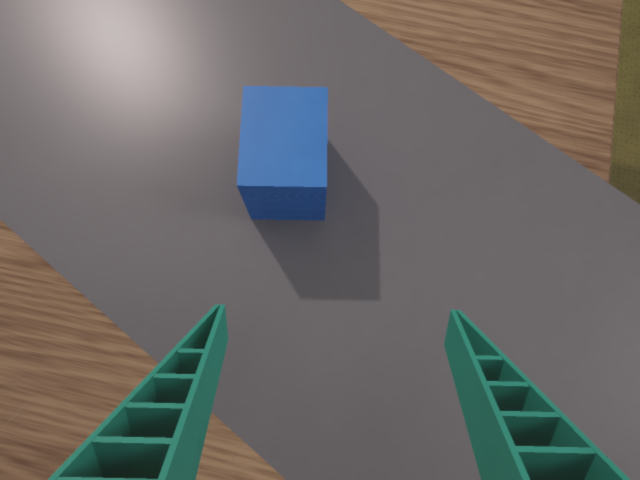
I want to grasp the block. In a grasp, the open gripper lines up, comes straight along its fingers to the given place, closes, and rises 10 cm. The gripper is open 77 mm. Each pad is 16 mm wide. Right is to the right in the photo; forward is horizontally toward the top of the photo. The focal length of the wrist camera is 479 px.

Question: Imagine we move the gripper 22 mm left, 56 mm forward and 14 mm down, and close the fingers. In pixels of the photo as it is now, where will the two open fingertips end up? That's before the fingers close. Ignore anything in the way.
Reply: (185, 186) and (373, 191)

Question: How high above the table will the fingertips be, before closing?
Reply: 55 mm

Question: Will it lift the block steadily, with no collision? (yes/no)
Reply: no

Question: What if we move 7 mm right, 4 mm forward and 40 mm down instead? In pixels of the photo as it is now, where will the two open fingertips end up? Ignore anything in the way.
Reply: (260, 321) and (438, 326)
